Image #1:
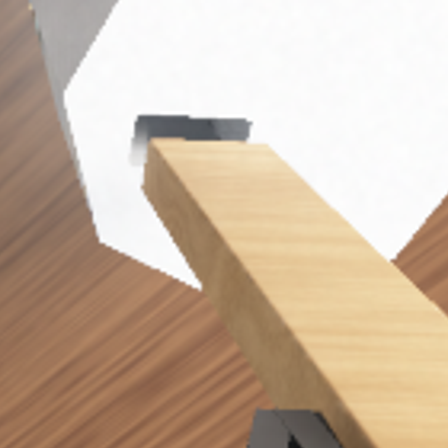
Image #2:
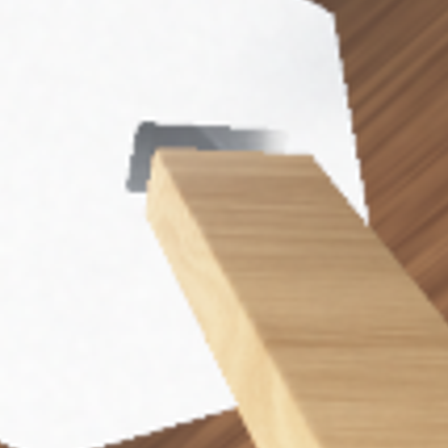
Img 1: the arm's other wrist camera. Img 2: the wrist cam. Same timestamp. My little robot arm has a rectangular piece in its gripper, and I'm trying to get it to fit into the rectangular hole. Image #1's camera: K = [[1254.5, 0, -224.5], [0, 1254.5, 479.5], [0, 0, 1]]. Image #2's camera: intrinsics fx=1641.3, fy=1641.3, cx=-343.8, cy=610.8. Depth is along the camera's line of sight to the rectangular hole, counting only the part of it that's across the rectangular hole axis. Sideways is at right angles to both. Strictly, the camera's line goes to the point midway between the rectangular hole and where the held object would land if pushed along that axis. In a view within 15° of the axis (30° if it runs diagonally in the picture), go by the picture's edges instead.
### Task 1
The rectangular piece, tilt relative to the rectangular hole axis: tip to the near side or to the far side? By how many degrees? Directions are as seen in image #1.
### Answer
Far side, 4°
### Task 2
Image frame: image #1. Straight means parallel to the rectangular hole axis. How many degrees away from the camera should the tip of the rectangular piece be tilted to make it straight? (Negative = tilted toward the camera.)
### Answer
-4°
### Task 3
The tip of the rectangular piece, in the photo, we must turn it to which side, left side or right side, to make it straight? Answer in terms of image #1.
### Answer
right
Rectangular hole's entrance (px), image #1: [189, 142]
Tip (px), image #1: [204, 167]
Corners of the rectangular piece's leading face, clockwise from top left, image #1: [148, 138], [269, 142], [258, 196], [140, 192]
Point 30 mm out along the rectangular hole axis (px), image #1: [231, 216]
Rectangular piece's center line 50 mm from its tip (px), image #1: [301, 287]
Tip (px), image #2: [227, 186]
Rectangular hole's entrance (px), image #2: [206, 161]
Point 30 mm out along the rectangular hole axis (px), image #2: [269, 229]
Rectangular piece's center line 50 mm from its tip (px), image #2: [345, 371]
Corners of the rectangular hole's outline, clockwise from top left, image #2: [136, 121], [290, 129], [274, 201], [124, 192]
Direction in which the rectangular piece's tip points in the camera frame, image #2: [0.08, -0.55, 0.83]
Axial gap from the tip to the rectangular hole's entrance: 11.4 mm
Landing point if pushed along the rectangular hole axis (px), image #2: [206, 162]
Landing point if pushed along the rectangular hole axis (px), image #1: [189, 142]
